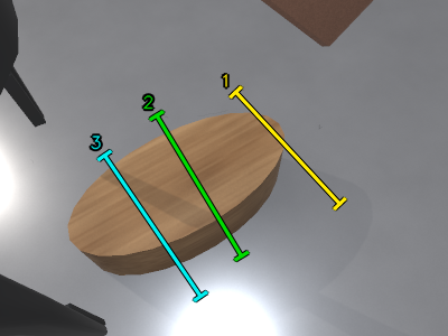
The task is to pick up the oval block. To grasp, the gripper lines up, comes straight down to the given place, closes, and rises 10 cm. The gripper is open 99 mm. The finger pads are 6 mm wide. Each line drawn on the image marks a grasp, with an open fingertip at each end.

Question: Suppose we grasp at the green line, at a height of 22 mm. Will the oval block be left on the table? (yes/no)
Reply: no
